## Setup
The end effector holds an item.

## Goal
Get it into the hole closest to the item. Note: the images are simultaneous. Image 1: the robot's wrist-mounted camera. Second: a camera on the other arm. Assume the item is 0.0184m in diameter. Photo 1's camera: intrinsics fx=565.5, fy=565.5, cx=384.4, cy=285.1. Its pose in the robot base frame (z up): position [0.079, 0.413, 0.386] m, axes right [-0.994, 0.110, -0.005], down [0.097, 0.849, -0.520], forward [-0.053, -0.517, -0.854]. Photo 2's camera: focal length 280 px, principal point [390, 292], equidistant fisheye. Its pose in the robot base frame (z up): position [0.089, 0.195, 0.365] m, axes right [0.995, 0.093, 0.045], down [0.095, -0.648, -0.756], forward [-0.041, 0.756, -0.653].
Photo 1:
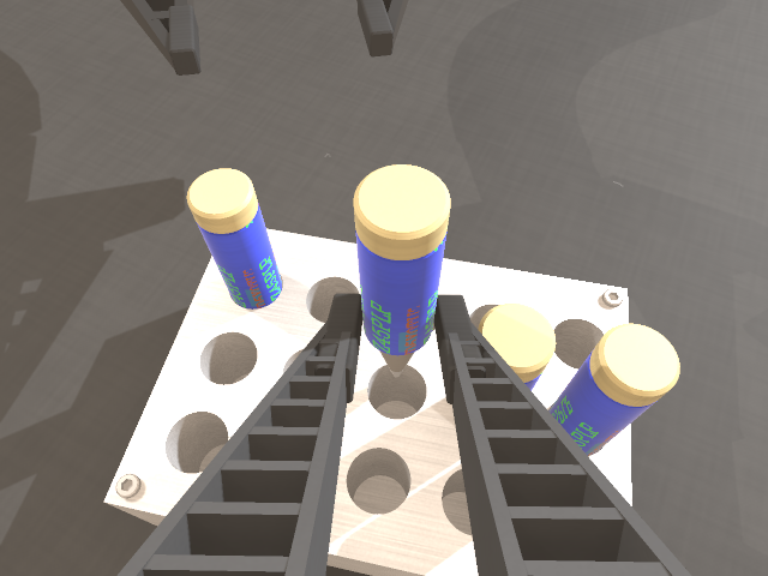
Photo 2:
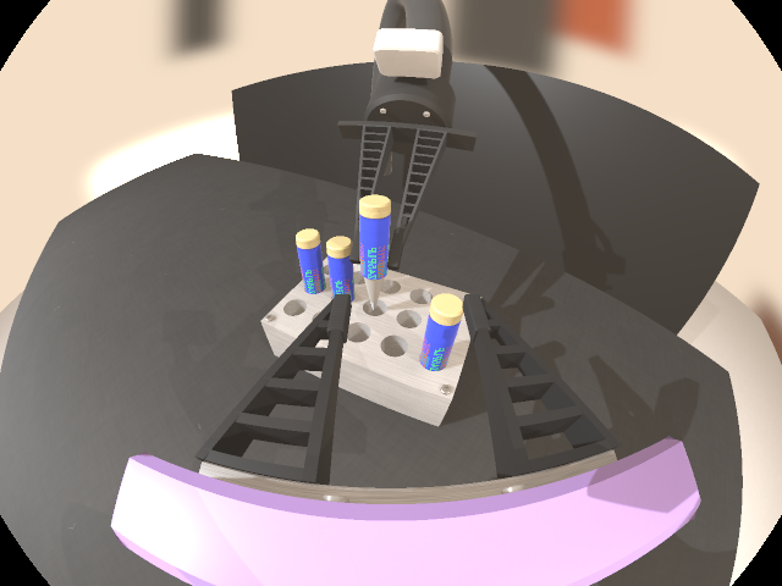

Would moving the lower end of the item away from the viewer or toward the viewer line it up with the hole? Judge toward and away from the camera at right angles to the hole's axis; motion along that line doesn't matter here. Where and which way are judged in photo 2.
away
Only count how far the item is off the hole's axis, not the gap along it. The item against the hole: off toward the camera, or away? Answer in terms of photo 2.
toward the camera
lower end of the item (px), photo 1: [396, 374]
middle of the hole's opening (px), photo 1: [397, 390]
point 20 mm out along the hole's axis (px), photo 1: [398, 365]
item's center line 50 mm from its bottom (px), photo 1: [399, 295]
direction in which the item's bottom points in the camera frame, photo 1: [0.01, 0.52, 0.85]
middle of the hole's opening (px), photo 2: [374, 307]
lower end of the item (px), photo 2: [373, 308]
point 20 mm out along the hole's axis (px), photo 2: [375, 287]
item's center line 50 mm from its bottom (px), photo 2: [374, 252]
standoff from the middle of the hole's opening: 2 mm
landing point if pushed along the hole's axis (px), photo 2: [373, 311]
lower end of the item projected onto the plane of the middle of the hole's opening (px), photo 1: [396, 377]
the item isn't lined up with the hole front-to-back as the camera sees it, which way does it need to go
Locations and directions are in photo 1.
forward, toward the camera
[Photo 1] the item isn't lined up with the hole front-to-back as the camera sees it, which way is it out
back, away from the camera
